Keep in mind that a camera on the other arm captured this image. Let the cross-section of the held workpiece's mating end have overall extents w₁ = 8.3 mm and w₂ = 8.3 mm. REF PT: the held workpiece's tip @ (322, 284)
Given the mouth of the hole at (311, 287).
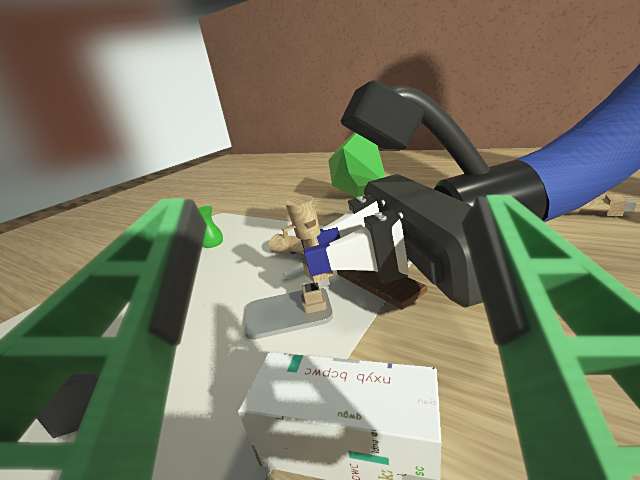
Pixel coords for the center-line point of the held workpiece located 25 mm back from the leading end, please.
(313, 253)

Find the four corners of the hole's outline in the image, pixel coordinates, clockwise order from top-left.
(304, 285), (316, 283), (318, 289), (305, 292)

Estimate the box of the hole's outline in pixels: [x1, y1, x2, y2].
[304, 283, 318, 292]

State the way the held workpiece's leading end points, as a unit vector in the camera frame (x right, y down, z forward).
[0.24, 0.90, 0.36]

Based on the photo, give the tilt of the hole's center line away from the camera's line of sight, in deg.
56

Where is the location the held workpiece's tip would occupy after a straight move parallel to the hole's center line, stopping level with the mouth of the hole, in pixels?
(322, 285)

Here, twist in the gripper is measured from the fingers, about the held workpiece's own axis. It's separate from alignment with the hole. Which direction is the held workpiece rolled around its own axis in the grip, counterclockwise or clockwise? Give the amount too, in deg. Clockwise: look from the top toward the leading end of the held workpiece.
Hard to tell from this view: somewhere between 6 deg counterclockwise and 42 deg counterclockwise. I'd look again from closer, or from another side.

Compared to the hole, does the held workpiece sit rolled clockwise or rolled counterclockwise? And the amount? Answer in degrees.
Can't tell exactly from this view: somewhere between 8 deg counterclockwise and 43 deg counterclockwise. I'd look again from closer, or from another side.

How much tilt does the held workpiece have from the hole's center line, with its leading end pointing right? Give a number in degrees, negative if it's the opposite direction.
+5

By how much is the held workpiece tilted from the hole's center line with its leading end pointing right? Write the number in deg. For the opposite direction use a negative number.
+5

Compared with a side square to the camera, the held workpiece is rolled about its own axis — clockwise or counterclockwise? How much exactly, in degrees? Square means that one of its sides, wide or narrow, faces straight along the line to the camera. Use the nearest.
Unclear from this view: somewhere between 10 deg clockwise and 26 deg counterclockwise. I'd look again from closer, or from another side.

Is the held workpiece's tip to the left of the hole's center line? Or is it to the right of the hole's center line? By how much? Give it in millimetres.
8.0 mm right

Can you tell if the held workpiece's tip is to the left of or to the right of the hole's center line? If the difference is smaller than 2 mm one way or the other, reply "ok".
right

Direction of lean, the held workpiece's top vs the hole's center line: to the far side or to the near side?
far side
